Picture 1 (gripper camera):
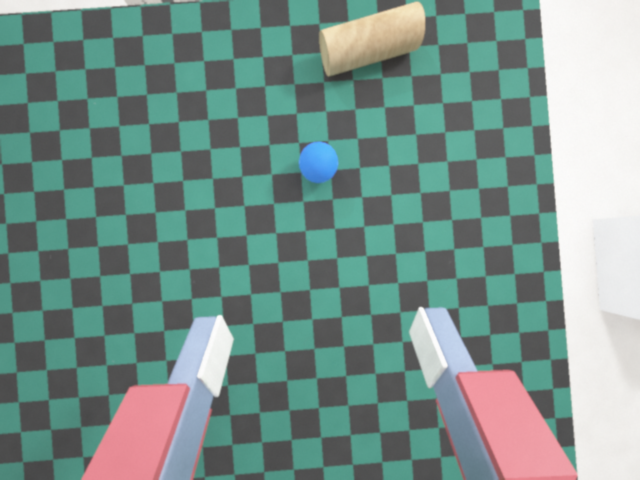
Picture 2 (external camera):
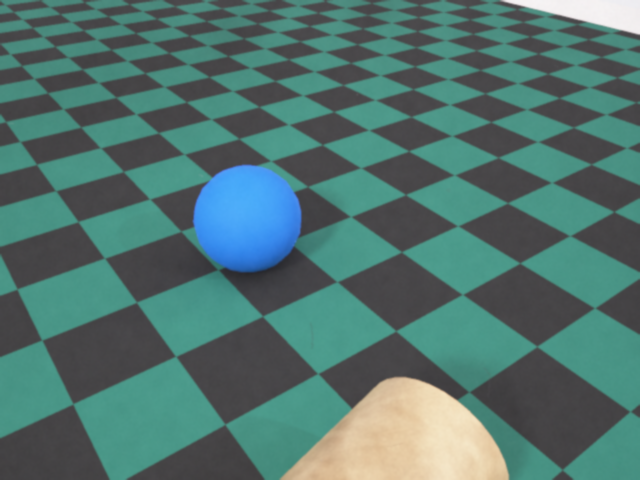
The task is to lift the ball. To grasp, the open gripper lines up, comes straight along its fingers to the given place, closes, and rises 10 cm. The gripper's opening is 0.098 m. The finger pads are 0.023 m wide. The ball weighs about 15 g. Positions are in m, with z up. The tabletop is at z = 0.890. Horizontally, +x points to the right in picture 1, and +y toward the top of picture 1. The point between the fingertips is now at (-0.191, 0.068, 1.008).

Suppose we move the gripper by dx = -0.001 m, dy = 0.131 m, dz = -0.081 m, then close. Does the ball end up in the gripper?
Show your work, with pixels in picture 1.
Open fingertips: (262, 142) and (374, 138)
Their height above the table: 0.038 m
Way in: clear.
The fingers overlap it by 0.008 m from their tips.
They meet a corner or a slope.
That's too steep for friction to hold.
Answer: No

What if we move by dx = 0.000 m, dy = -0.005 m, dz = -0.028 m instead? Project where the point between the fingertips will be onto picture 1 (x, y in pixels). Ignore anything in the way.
(320, 316)

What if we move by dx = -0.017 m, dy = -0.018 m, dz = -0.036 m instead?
(295, 332)
